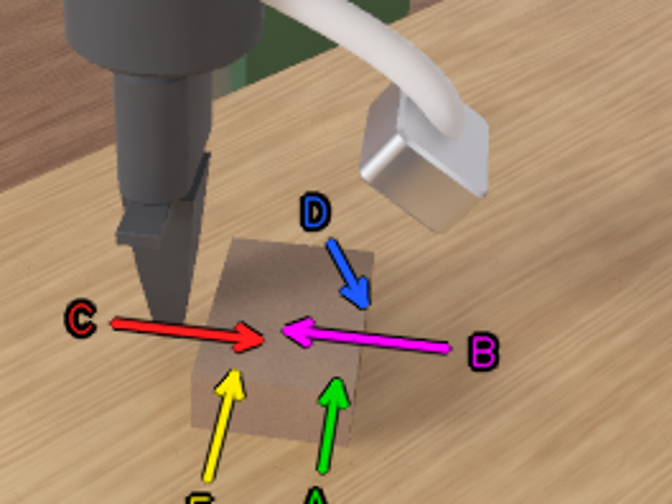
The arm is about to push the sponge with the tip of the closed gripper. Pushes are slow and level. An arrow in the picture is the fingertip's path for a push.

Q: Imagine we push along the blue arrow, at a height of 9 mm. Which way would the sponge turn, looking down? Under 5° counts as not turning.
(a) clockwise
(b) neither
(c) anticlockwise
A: a
